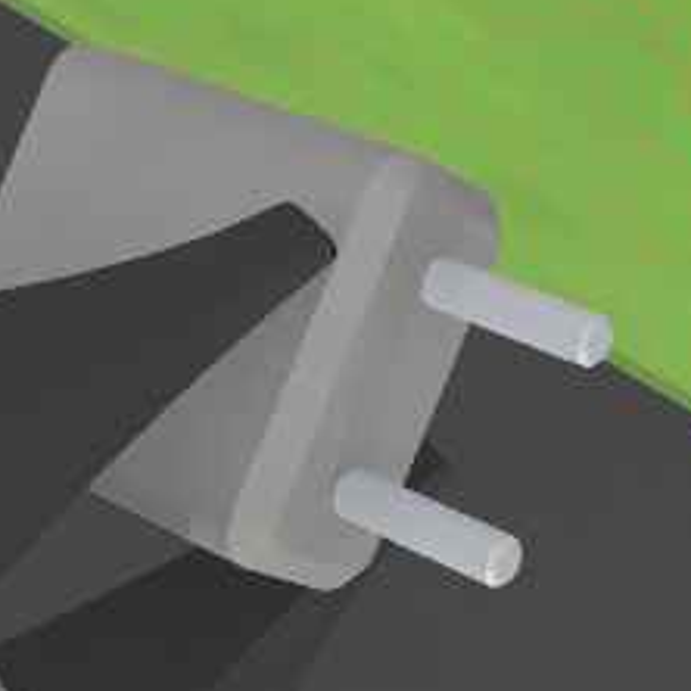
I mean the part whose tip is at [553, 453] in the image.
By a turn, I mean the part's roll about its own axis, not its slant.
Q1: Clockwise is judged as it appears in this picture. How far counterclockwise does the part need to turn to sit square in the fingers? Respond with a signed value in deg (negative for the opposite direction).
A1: -27
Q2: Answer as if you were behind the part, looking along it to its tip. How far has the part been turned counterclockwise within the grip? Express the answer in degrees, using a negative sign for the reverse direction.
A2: -27
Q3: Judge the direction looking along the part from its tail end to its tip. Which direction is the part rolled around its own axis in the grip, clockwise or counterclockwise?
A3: clockwise
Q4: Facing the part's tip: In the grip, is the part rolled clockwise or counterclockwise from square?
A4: counterclockwise
